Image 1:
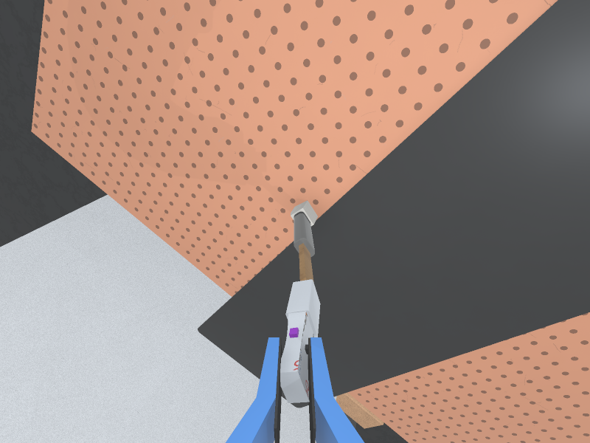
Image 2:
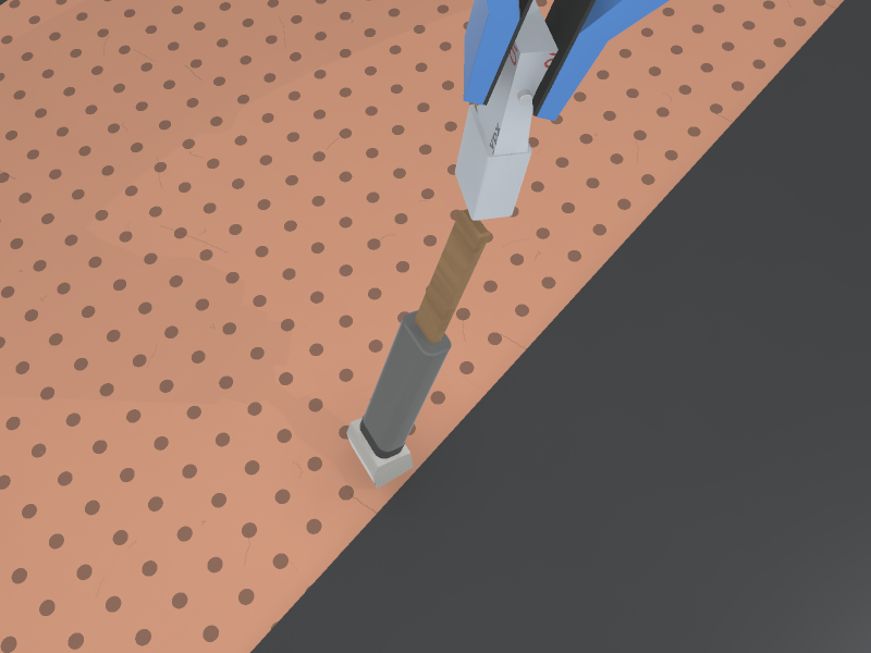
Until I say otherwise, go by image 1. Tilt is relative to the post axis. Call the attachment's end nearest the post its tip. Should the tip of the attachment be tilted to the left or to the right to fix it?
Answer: The tip should be tilted to the left.
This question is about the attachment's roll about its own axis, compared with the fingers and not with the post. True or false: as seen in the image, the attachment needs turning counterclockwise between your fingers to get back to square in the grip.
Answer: False
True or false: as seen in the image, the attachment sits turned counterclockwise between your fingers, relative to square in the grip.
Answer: True
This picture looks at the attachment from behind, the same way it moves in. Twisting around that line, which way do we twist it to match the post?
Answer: Counterclockwise.
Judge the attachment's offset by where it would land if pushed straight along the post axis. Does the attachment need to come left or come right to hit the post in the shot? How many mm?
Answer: Right, 0.7 mm
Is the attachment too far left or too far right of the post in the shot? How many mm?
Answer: Left, 0.7 mm
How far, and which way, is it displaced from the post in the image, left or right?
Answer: 0.7 mm left
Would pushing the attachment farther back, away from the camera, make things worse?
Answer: No
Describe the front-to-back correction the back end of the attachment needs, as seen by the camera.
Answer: Leaning toward the camera
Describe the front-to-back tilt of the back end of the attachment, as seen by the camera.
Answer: Leaning away from the camera
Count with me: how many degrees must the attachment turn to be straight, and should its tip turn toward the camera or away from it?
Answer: 4 degrees, away from the camera.
